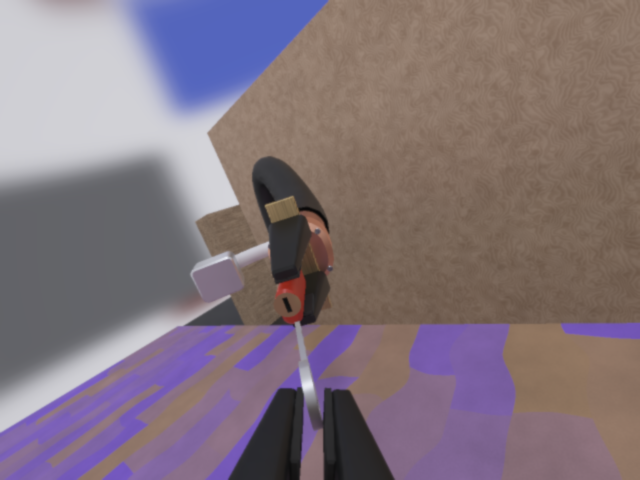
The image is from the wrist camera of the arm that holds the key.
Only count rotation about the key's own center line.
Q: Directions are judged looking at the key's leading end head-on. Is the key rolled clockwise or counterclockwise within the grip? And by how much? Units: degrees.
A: 14° clockwise

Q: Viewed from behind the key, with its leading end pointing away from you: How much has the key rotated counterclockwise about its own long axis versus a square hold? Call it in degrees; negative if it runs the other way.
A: 14

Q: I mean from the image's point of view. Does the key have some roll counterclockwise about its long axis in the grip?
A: Yes

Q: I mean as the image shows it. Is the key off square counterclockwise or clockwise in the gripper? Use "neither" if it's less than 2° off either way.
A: Counterclockwise
